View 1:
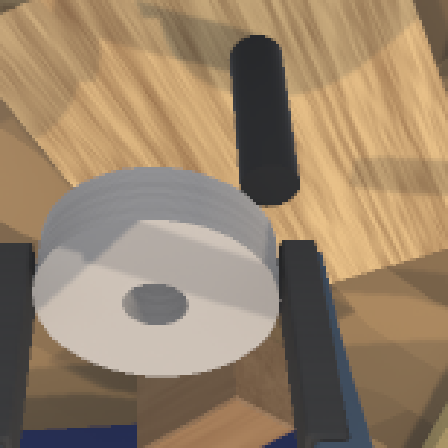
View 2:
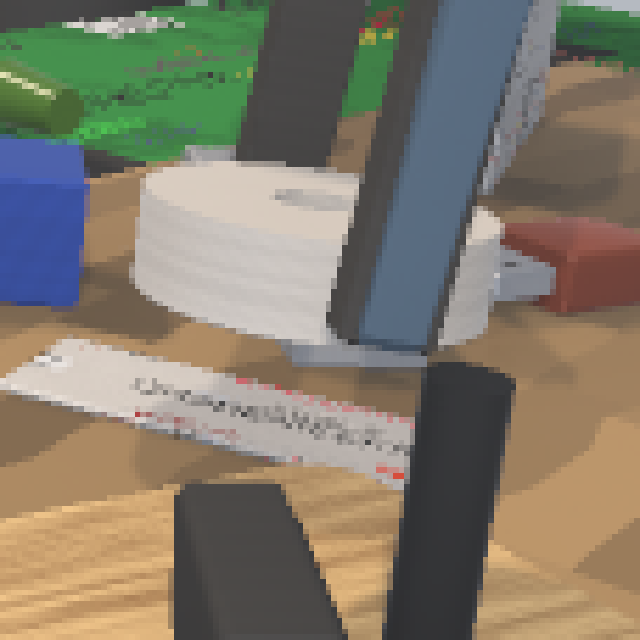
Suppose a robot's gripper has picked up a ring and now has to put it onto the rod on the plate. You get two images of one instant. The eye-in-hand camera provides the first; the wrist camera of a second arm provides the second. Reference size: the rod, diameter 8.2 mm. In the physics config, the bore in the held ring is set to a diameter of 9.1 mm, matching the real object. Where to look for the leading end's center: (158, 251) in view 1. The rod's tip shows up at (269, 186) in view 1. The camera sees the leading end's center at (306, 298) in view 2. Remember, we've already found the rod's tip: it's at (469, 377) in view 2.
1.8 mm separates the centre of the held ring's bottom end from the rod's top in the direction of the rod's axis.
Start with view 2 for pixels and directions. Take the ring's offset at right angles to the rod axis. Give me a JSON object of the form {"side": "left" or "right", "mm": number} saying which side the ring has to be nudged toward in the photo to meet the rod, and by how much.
{"side": "right", "mm": 15.6}
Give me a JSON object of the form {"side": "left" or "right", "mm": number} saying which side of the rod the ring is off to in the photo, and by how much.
{"side": "left", "mm": 15.6}
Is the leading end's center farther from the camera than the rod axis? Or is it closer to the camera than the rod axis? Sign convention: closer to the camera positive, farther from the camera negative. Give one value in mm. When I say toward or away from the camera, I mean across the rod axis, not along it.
-10.4
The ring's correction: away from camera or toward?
Toward the camera.
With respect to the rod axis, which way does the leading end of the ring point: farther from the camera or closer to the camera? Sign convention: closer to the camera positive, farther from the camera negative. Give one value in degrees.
3
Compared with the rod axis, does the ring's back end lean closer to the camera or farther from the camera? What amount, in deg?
3° farther
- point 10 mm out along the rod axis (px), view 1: (275, 242)
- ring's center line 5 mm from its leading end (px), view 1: (157, 278)
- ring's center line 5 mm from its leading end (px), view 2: (313, 248)
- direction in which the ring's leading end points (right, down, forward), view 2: [-0.09, 0.97, 0.22]
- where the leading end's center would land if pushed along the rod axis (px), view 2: (304, 316)
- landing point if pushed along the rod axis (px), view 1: (158, 241)
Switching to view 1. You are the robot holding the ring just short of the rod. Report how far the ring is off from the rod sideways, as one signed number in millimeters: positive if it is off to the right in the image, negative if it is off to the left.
-15.9 mm
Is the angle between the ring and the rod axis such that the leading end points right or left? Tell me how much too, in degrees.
3° right
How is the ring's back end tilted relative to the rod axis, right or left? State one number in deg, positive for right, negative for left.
-3
